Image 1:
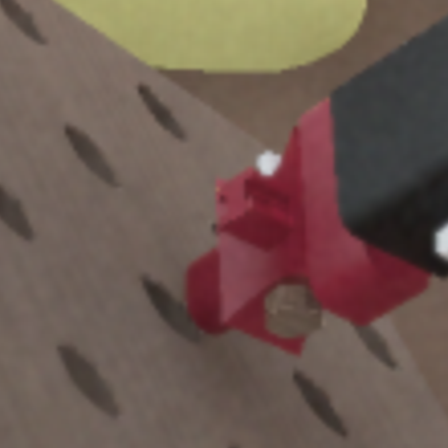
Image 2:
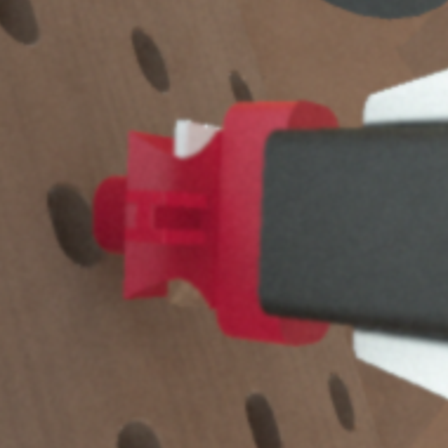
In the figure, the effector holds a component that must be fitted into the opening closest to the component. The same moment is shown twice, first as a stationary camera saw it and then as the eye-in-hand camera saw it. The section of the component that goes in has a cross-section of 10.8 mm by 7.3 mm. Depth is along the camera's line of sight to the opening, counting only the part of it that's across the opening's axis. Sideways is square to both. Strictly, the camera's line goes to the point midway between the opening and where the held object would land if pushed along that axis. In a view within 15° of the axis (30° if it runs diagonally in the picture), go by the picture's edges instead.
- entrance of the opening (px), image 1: (171, 309)
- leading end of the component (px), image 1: (205, 299)
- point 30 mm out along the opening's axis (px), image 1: (338, 142)
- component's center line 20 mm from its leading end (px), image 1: (315, 230)
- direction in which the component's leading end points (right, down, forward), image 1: [-0.64, 0.34, 0.69]
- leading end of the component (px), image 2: (113, 214)
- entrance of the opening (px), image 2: (78, 225)
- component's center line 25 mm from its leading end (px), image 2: (257, 222)
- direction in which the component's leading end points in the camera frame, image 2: [-0.89, -0.08, 0.45]
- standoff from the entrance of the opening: 3.4 mm
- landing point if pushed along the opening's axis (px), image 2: (94, 223)
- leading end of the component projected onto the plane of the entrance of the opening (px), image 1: (187, 317)

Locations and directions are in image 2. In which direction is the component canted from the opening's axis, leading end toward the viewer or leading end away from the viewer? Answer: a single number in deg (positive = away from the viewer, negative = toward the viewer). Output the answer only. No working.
16

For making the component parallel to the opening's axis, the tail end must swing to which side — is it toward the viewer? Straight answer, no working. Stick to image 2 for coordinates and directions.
no

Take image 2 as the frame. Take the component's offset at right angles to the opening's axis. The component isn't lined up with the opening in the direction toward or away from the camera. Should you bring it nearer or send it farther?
Nearer

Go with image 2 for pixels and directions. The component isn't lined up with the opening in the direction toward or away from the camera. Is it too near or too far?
Too far

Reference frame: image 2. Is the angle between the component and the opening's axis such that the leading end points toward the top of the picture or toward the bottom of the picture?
up

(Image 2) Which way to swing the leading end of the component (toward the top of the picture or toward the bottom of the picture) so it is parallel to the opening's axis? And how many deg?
20° down

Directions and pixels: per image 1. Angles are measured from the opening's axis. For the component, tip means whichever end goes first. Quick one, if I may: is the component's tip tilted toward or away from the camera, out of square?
Away

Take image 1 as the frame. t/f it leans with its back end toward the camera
true

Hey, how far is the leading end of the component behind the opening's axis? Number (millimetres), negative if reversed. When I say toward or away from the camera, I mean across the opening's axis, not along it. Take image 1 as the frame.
2.7

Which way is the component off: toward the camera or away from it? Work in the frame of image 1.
Away from the camera, 2.7 mm.
